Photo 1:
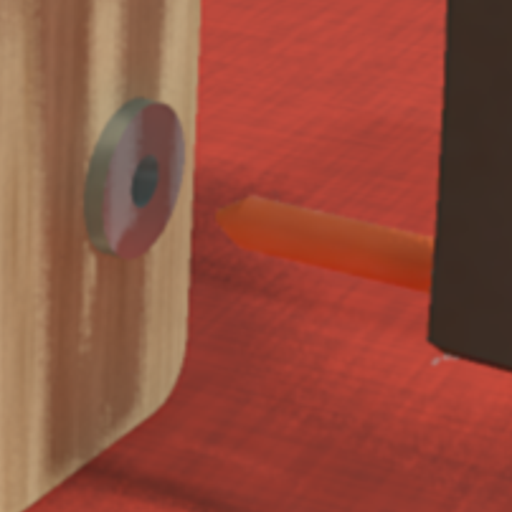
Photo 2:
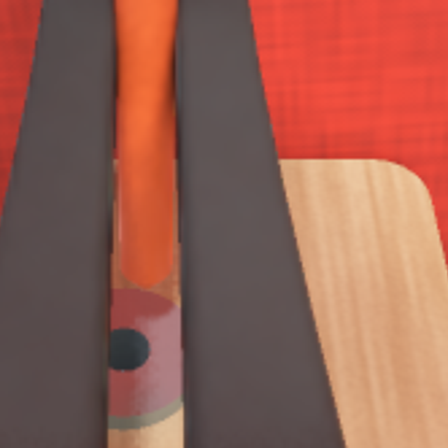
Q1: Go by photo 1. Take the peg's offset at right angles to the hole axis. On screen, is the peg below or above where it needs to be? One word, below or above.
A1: below

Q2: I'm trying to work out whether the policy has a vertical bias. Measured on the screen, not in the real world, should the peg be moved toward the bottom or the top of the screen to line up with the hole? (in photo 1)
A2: Top

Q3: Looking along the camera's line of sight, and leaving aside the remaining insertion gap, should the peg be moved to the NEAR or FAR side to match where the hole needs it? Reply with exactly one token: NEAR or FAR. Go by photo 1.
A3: FAR

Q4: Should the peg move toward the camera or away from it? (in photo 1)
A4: away

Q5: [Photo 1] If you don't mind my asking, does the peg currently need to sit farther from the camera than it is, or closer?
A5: farther
